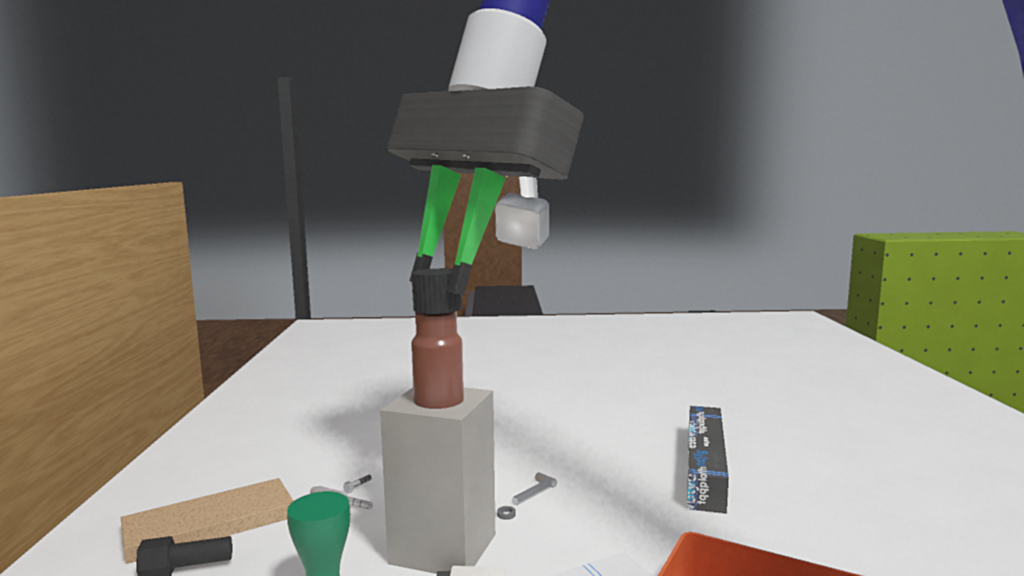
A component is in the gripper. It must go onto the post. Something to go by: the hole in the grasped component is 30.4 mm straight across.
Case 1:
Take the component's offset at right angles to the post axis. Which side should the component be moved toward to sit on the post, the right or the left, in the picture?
left
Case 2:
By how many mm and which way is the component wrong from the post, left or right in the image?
1 mm right
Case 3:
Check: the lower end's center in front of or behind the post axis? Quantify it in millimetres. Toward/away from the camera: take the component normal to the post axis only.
Unclear from this view: somewhere between 9 mm in front and 5 mm behind. I'd look again from closer, or from another side.
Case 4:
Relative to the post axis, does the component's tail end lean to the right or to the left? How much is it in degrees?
Left, 1.2°
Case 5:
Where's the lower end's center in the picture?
(437, 309)
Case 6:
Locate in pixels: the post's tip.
(435, 311)
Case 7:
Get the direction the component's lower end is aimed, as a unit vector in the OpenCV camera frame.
[0.04, 0.99, 0.17]
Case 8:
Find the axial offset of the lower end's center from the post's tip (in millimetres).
2 mm
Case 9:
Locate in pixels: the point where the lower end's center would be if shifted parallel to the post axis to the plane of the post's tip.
(437, 311)
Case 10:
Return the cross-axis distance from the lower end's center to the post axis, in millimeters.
2 mm
